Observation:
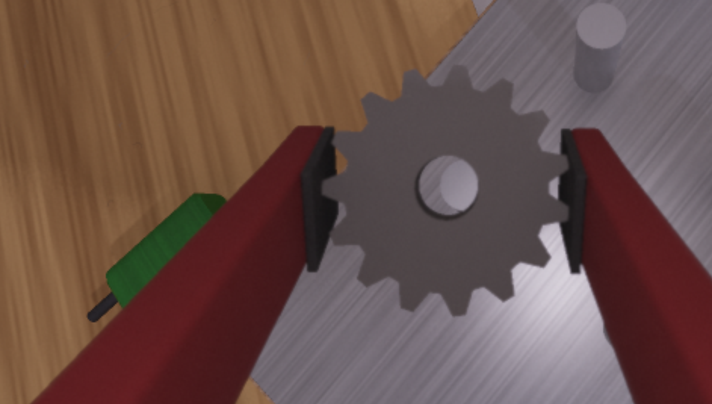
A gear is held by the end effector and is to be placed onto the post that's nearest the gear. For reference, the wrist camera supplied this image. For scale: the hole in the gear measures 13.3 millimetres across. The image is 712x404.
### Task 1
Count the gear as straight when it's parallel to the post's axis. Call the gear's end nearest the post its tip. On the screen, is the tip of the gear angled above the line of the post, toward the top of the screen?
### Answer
Yes
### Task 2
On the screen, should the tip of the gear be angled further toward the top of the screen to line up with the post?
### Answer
No
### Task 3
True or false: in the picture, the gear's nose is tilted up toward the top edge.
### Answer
True
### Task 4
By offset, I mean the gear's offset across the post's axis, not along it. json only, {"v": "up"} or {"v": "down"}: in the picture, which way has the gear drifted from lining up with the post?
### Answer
{"v": "down"}
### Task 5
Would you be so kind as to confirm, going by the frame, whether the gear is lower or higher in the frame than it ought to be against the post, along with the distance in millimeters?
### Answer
Lower, 2 mm
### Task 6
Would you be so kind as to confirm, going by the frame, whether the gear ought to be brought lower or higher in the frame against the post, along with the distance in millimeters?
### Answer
Higher, 2 mm
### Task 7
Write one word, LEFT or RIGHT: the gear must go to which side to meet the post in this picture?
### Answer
RIGHT
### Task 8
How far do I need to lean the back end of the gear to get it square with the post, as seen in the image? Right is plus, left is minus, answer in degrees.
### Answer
-7.0°
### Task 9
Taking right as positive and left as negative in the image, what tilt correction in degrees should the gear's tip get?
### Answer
7.0°
